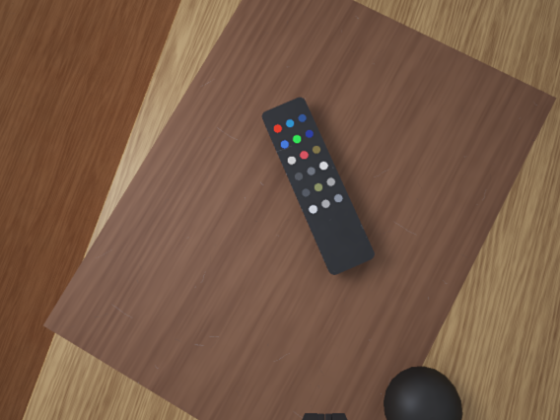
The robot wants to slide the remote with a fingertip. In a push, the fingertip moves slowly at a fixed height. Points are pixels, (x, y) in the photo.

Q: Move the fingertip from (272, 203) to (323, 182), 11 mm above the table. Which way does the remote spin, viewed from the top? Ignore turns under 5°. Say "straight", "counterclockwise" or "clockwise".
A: straight
